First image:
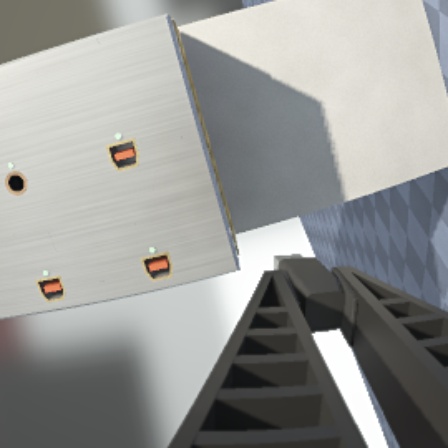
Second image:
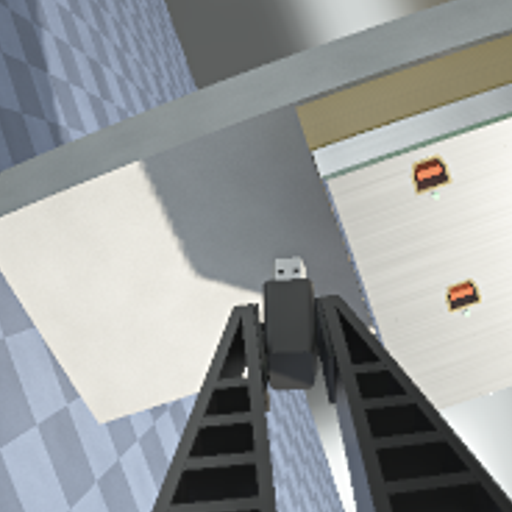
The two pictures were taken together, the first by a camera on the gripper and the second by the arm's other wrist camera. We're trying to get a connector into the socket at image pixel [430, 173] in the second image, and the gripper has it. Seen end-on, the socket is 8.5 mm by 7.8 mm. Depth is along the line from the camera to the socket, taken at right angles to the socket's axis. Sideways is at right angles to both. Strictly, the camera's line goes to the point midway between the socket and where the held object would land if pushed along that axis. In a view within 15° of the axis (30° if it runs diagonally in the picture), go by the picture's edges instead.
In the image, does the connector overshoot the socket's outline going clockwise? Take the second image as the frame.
Yes.
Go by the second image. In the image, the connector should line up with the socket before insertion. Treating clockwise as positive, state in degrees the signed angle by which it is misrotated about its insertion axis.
+16°
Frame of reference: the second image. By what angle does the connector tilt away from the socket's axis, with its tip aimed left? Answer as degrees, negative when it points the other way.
-6
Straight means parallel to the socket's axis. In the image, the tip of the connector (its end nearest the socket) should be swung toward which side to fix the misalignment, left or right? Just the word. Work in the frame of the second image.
left
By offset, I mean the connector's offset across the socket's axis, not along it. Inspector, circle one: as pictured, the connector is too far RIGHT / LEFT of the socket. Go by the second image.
Left
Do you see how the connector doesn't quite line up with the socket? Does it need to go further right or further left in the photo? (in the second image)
It needs to go further right.
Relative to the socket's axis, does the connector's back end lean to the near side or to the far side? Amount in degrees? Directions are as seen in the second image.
0°
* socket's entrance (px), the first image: [158, 267]
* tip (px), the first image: [286, 265]
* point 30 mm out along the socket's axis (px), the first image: [147, 302]
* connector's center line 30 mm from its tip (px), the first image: [316, 303]
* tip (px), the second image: [288, 270]
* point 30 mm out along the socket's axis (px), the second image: [462, 230]
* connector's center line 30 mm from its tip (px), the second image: [290, 352]
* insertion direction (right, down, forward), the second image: [-0.04, -0.58, 0.81]
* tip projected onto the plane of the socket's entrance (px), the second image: [278, 220]
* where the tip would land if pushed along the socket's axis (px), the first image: [275, 241]
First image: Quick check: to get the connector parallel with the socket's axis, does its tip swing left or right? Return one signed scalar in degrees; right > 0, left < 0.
5
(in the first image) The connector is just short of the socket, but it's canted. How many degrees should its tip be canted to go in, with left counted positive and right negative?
-5°
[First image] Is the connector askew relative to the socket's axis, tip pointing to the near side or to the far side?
far side
